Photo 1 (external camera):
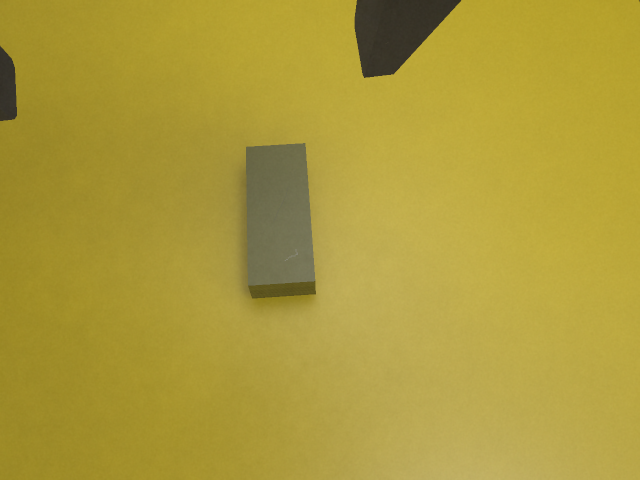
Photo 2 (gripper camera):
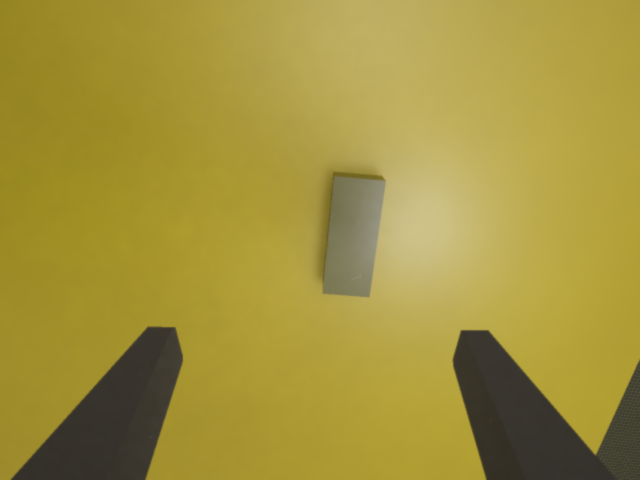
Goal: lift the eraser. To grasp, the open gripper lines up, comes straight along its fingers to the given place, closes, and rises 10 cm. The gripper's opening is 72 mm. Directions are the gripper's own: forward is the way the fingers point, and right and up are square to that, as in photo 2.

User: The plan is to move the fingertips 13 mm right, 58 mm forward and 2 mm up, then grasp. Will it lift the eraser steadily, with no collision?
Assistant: No.

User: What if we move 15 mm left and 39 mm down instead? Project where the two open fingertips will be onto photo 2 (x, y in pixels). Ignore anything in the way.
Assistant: (155, 426) and (385, 428)

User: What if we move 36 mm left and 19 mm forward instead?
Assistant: (77, 291) and (319, 294)

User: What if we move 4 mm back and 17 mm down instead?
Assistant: (186, 396) and (448, 399)

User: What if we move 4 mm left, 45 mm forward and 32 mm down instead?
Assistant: (215, 311) and (399, 313)
